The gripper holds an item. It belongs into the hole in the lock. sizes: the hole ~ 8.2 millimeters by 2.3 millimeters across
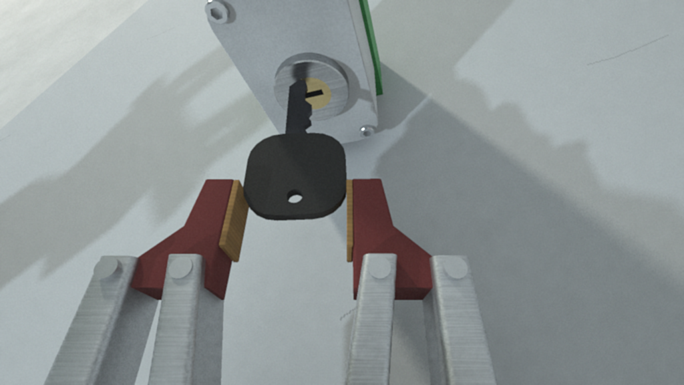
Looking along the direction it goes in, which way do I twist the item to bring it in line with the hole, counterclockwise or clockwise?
Twist it 15° counterclockwise.

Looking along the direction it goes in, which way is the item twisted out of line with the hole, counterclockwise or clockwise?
It's twisted 15° clockwise out of line.

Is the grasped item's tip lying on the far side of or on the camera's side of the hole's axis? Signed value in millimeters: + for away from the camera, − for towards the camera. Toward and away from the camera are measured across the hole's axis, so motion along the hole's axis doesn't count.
-4

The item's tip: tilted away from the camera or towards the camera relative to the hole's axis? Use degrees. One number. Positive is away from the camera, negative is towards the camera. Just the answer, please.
+1

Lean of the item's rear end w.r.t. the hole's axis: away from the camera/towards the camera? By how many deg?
Towards, 1°

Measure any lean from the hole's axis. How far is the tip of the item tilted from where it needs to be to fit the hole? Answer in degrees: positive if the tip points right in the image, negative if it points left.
-2°

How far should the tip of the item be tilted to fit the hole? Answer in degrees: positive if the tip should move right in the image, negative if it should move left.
+2°

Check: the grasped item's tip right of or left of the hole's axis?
Left

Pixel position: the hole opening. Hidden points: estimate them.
(311, 94)

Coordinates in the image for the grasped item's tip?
(301, 82)

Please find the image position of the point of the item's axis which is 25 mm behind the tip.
(298, 138)

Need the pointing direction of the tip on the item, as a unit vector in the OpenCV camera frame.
[-0.04, -0.84, 0.54]

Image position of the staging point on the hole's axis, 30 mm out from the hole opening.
(305, 162)

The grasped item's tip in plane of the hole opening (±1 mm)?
Yes

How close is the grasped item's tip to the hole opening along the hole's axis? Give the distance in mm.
0 mm

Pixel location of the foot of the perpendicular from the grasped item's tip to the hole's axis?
(311, 94)

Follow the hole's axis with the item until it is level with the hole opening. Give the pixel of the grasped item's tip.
(301, 82)
